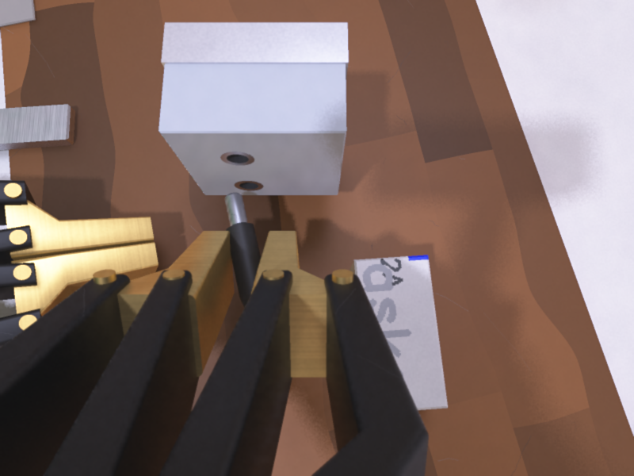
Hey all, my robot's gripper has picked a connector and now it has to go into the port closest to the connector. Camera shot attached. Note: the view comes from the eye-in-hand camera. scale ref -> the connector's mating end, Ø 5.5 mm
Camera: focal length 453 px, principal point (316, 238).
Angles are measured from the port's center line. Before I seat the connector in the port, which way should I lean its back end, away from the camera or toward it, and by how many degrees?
Away from the camera, by 3 degrees.

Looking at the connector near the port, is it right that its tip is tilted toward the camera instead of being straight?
No

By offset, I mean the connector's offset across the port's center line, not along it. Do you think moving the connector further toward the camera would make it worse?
Yes

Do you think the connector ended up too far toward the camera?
Yes

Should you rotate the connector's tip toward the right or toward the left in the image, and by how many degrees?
Toward the right, 14°

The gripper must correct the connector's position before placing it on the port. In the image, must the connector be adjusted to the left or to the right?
To the right

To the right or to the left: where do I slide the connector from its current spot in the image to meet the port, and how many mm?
To the right, 5 mm
